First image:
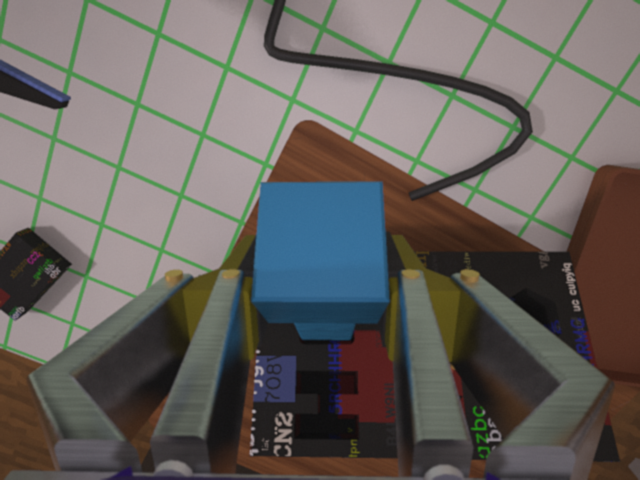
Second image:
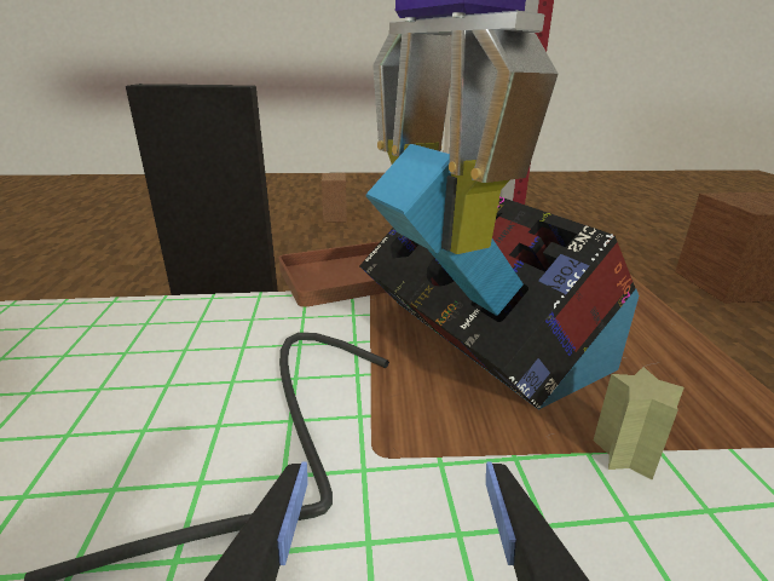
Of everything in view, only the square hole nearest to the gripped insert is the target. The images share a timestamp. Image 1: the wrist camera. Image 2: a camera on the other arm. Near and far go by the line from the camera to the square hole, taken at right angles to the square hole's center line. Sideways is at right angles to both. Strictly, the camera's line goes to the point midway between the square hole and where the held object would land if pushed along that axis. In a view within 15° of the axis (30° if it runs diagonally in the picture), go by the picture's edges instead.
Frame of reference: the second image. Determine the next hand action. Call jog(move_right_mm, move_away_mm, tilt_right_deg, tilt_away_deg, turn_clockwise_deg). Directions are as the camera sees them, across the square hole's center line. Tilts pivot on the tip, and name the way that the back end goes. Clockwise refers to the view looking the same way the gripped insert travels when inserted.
jog(-0.2, 0.3, 0, 0, 0)

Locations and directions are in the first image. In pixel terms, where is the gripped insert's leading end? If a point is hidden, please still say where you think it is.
(326, 314)

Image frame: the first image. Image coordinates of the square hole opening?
(326, 316)

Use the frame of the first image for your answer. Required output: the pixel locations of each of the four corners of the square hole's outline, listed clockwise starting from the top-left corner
(300, 289), (353, 290), (354, 344), (298, 344)

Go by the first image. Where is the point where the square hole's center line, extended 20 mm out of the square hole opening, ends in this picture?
(326, 308)

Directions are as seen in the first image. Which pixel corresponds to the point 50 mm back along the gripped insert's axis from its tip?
(324, 288)

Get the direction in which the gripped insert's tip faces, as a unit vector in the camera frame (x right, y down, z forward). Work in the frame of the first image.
[0.03, 0.38, 0.93]

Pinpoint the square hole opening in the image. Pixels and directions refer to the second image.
(498, 296)

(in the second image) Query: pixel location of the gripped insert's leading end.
(495, 291)

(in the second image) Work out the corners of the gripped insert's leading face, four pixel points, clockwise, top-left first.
(494, 268), (523, 283), (497, 316), (469, 298)

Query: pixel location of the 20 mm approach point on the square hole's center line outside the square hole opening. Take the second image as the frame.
(485, 278)

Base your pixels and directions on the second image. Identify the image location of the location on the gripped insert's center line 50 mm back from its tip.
(458, 243)

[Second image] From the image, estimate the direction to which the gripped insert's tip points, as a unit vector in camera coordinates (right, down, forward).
[0.54, 0.53, 0.66]

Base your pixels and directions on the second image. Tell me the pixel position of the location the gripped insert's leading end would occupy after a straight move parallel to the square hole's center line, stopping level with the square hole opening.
(499, 296)

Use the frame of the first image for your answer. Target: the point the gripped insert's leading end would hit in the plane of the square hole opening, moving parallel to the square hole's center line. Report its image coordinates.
(326, 316)
